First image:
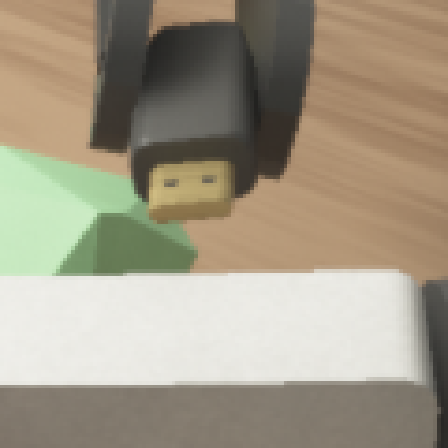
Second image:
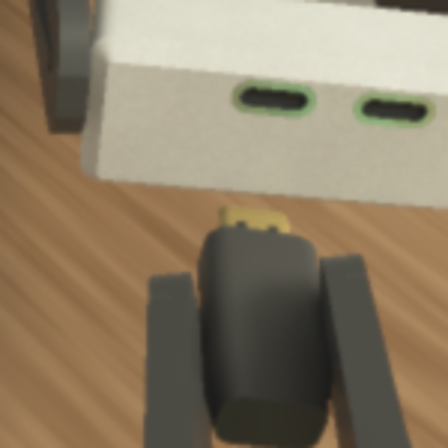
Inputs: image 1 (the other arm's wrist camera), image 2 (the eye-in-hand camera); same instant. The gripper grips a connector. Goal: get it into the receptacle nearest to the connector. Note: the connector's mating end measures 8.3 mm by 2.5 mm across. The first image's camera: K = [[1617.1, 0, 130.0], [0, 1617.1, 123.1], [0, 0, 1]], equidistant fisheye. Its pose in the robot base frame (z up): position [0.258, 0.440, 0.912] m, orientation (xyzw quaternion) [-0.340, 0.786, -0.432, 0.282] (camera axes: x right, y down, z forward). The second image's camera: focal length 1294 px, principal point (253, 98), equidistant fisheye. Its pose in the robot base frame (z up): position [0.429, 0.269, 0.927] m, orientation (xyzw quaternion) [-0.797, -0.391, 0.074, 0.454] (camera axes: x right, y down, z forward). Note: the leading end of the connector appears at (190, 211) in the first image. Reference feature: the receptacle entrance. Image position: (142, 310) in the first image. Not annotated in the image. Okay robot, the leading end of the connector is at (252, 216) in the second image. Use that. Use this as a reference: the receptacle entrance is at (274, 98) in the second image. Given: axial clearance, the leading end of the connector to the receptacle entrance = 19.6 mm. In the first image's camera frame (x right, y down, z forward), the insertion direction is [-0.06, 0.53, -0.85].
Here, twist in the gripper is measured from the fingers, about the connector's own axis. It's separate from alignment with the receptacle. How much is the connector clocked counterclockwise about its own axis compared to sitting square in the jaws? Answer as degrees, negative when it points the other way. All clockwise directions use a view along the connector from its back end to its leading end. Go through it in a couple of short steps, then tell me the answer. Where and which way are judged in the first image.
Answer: Across its leading end, its midline runs from (148, 215) to (232, 207)
Square in the fingers, that would run from (148, 204) to (232, 218)
So it's rolled about 18° clockwise
Answer: -18
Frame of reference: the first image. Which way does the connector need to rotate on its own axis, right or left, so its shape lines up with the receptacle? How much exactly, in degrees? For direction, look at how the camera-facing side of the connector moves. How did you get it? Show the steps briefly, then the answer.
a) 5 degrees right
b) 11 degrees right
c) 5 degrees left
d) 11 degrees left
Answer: Across its leading end, its midline runs from (148, 215) to (232, 207)
Matched to the receptacle, that would run from (148, 212) to (233, 210)
So it's rolled about 5° left
Answer: a
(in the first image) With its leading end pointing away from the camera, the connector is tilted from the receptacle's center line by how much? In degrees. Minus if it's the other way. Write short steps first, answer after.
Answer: Leading end at (190, 211)
30 mm back along its center line: (198, 58)
If it were straight, that would be at (198, 58)
The difference has a component of 0.0 px farther from the camera
At about 7.78 px/mm, that's 0.0 / 7.78 = 0.0 mm
Its back end leans asin(0.0 / 30) = 0° that way
Answer: 0
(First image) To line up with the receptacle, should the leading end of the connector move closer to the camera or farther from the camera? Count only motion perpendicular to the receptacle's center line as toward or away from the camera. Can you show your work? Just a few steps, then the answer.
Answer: The first image: leading end at (190, 211), receptacle at (142, 310)
The second image: leading end at (252, 216), receptacle at (274, 98)
Let g be the gap along the axis, d the offset away from the first image's camera, and s the offset to the right in the first image
s ≈ 3.7 mm
In the first image it looks 9.9 mm out along the axis: 0.62 g - 0.78 d + 0.02 s = 9.9
In the second image it looks 13.1 mm out along the axis: 0.57 g + 0.82 d - 0.12 s = 13.1
Solving: g = 19.5 mm, d = 2.9 mm
Answer: Closer
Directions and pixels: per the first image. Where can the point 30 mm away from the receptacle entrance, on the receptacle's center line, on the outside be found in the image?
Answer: (159, 125)
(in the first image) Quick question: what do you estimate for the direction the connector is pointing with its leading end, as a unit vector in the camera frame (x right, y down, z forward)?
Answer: [-0.06, 0.53, -0.85]
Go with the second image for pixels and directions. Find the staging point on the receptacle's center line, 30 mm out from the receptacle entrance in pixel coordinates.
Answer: (293, 255)
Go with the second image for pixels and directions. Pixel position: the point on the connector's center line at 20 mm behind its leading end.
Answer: (263, 338)
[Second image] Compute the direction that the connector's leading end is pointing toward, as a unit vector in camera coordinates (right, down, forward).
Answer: [-0.06, -0.56, 0.83]
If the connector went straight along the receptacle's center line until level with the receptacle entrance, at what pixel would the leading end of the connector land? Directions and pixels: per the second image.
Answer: (244, 118)
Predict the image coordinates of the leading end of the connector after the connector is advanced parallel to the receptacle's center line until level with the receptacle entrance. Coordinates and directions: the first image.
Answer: (183, 340)
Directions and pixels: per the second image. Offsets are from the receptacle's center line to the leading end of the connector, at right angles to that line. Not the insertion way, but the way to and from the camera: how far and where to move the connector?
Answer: 2.5 mm closer to the camera
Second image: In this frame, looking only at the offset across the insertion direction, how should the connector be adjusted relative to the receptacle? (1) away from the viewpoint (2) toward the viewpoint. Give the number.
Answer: 2
